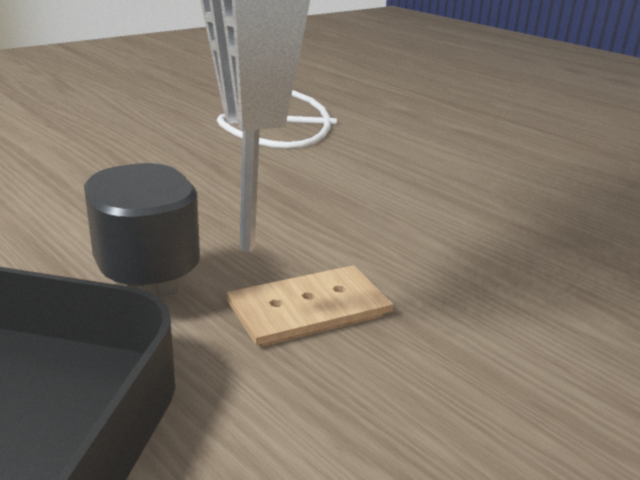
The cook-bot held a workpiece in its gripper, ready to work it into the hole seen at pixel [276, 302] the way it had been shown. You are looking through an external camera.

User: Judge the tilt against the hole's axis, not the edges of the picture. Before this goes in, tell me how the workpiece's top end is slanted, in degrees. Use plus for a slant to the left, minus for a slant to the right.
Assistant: -2°

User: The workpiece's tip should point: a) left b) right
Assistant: b

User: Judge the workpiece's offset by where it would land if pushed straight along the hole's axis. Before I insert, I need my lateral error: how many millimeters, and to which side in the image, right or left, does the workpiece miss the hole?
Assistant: 11.0 mm, left

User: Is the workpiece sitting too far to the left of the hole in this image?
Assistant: Yes

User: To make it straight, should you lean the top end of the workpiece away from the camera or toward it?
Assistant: away

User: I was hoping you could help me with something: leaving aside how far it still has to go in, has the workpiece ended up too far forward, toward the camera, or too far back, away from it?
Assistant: forward
